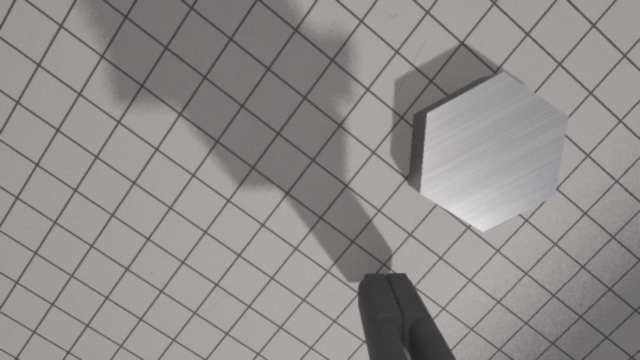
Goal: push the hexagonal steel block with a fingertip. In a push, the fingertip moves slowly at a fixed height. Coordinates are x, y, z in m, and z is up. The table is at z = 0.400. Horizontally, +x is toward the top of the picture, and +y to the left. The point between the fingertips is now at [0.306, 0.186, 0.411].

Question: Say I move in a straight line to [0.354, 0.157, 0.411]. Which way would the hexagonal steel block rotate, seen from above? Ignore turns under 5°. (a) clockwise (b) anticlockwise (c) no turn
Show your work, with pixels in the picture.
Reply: The push goes from [384, 293] to [459, 186].
In the picture, it goes mostly up.
The center of mass is at [481, 153]. Projected to the push's height, it's at [485, 154].
The push's line passes through the center of mass.
Pushing up, through the center of mass, slides it with almost no turn.
Answer: c

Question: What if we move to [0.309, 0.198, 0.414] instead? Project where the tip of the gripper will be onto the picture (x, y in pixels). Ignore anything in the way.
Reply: [357, 292]
